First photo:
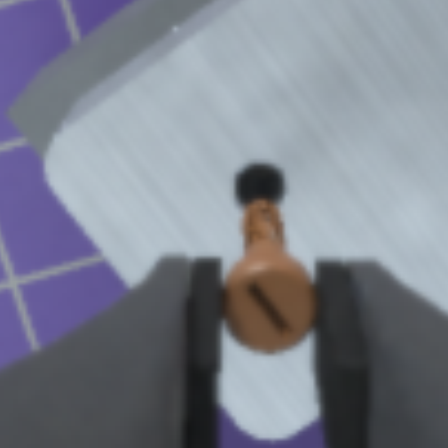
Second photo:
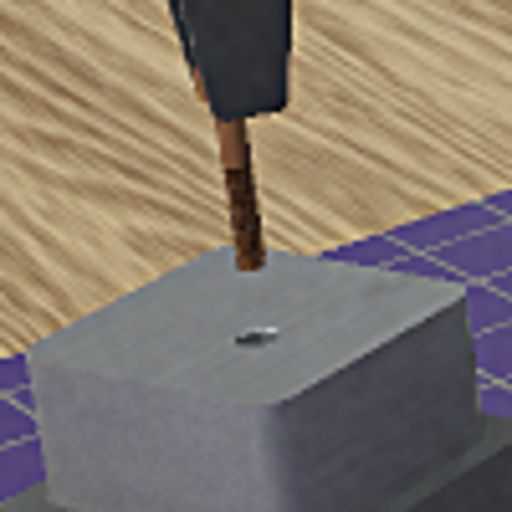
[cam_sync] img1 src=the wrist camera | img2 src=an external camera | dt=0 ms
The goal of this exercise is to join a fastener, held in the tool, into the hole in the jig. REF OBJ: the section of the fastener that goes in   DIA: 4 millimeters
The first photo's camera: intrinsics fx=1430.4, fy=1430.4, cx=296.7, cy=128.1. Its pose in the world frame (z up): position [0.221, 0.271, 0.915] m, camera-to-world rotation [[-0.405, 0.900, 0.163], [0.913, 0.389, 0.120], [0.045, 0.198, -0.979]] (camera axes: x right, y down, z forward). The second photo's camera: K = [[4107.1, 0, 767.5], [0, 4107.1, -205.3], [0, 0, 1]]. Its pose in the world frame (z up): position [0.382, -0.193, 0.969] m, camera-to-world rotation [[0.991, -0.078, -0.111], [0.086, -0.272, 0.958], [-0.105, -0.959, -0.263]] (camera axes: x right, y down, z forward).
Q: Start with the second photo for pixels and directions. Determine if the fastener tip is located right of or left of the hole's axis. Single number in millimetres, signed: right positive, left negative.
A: 0.6
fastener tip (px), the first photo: [262, 218]
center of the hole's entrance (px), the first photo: [260, 189]
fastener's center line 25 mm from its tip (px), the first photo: [268, 299]
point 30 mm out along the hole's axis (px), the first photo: [267, 275]
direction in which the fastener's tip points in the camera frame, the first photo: [-0.05, -0.20, 0.98]
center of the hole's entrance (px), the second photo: [258, 336]
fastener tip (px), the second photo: [252, 266]
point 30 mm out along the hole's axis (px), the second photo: [225, 117]
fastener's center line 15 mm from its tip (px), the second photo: [235, 156]
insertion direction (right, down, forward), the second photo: [0.11, 0.96, 0.26]
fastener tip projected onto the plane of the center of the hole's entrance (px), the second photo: [262, 335]
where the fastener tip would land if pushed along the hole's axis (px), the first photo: [260, 195]
